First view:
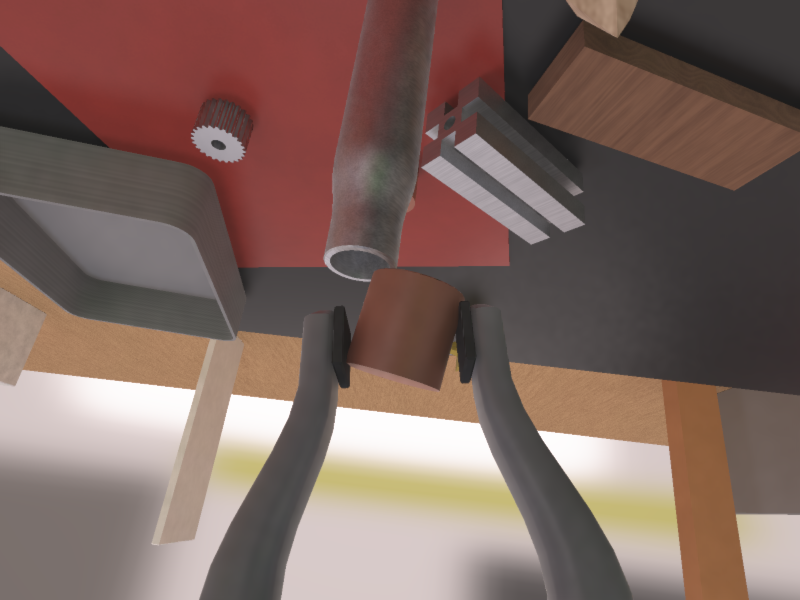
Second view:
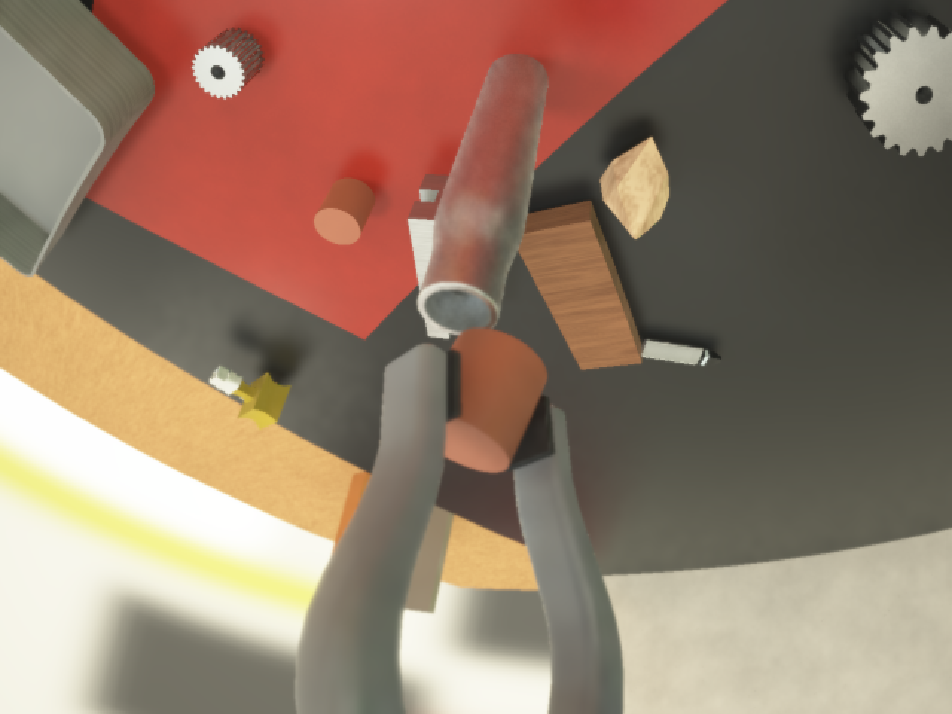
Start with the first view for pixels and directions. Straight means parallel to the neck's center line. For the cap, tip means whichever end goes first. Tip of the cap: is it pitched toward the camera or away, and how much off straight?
Toward, 11.1°
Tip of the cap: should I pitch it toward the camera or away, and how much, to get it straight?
Away, 11.1°
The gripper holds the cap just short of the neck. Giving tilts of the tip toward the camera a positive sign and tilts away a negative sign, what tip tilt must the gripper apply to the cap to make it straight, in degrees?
-11.1°
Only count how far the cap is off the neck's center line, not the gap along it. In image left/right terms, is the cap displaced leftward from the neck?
No
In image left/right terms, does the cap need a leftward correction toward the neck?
Yes
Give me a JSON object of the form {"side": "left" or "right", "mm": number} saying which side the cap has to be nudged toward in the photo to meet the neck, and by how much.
{"side": "left", "mm": 14.5}
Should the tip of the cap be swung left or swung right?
It should be swung left.
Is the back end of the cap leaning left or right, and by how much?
Left, 9.3°
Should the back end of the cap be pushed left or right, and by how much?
Right, 9.3°
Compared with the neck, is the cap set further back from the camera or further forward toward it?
Further forward
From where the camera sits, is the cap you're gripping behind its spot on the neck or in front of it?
In front
